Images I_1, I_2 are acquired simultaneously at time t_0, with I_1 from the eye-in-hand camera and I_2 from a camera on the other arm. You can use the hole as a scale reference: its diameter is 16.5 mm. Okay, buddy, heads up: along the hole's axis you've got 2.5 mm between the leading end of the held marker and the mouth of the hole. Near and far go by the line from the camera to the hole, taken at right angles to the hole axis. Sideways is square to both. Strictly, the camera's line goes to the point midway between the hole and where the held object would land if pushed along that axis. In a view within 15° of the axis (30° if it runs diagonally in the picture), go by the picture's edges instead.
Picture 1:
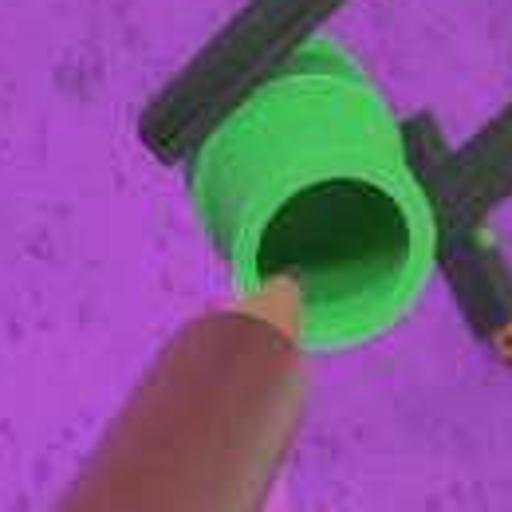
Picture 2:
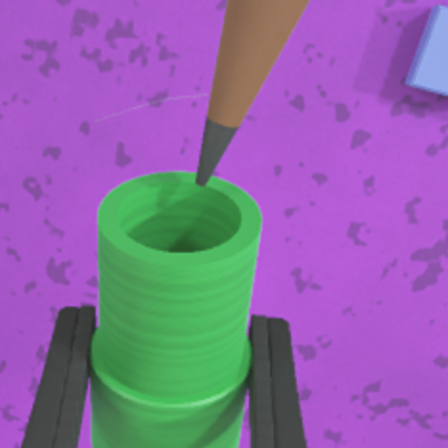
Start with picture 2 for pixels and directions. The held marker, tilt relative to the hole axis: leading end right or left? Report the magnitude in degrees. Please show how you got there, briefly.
Leading end at [200, 184]
20 mm back along its center line: [256, 28]
If it were straight, that would be at [213, 32]
The difference has a component of 43.6 px right
At about 8.52 px/mm, that's 43.6 / 8.52 = 5.1 mm
Its rear end leans asin(5.1 / 20) = 15° that way, so its leading end points left
Final answer: Left, 15°
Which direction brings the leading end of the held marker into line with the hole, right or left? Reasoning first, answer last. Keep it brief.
Leading end at [200, 184], hole at [179, 215]
Gap along the axis ≈ 2.5 mm
Pushed straight in, it lands at [198, 200]
Its miss has a component of 18.4 px right
Scale that way ≈ 7.49 px/mm
Offset = 18.4 / 7.49 = 2.5 mm
Final answer: Left
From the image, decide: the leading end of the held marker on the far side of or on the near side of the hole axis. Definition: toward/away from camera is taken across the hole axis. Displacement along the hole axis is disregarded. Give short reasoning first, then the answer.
Picture 2: leading end at [200, 184], hole at [179, 215]
Picture 1: leading end at [294, 271], hole at [332, 253]
Let g be the gap along the axis, d the offset away from picture 2's camera, and s the offset to the right in picture 2
s ≈ 2.5 mm
In picture 2 it looks 4.2 mm out along the axis: 0.83 g + 0.56 d - 0.01 s = 4.2
In picture 1 it looks -4.3 mm across the axis (right is positive): -0.96 d - 0.27 s = -4.3
Solving: g = 2.5 mm, d = 3.8 mm
Final answer: Far side
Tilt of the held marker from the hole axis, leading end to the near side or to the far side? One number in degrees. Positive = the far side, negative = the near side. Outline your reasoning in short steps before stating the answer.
If it were straight, the held marker would be seen about 58° from end-on
It's seen about 71° from end-on
Its rear end leans 71 - 58 = 13° to the far side, so its leading end points to the near side
Final answer: -13
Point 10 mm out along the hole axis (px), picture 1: [348, 287]
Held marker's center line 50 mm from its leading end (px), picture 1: [193, 452]
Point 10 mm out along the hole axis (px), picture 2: [183, 146]
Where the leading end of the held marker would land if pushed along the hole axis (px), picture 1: [290, 263]
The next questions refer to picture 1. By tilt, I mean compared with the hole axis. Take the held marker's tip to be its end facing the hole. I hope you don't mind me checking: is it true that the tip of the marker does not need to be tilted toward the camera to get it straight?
No
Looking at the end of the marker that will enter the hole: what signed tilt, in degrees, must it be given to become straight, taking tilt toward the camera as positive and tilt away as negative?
11°
